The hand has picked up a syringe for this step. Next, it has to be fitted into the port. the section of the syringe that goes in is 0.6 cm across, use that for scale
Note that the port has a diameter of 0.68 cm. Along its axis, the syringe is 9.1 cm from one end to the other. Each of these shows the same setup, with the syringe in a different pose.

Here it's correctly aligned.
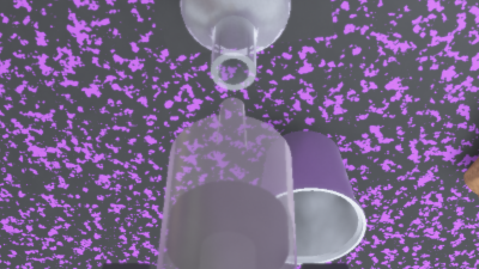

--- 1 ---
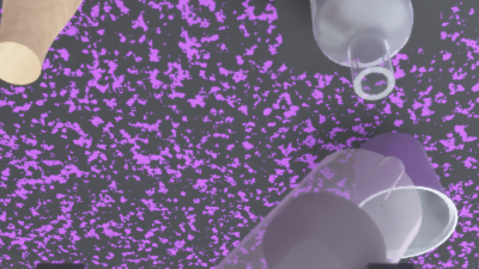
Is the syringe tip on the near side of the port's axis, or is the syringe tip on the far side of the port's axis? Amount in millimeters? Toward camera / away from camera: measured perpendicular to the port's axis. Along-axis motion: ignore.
2 mm to the near side
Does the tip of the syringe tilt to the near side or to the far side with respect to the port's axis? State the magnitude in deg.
22° to the far side
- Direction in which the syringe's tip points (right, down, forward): [0.48, -0.47, 0.74]

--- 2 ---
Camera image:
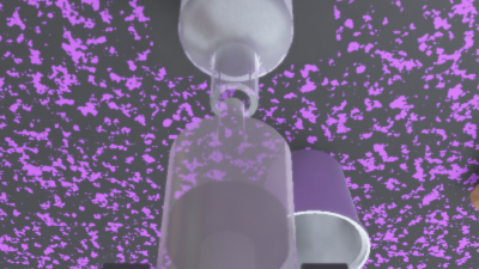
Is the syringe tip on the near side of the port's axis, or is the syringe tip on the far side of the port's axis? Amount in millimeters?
0 mm
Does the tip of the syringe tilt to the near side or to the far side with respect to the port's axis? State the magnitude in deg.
0°
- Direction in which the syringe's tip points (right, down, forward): [-0.01, -0.73, 0.68]

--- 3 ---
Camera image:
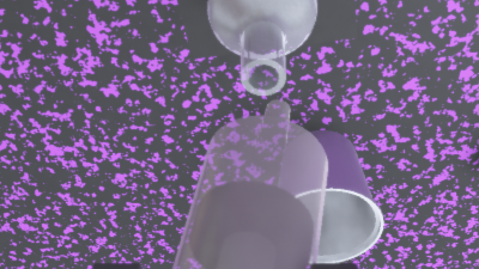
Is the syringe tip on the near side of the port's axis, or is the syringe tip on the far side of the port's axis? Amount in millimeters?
1 mm to the near side
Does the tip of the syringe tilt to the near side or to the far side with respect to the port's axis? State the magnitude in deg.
1° to the far side
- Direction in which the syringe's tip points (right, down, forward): [0.15, -0.72, 0.67]

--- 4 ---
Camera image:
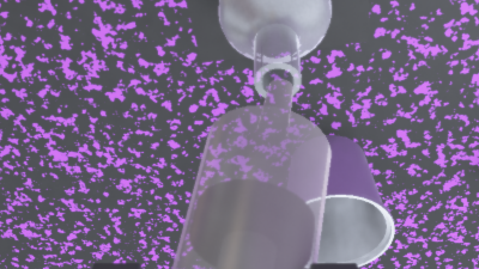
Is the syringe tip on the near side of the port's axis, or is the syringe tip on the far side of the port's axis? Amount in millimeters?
4 mm to the near side
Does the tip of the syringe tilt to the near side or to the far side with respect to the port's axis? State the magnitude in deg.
6° to the near side
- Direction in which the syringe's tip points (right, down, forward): [0.16, -0.80, 0.58]
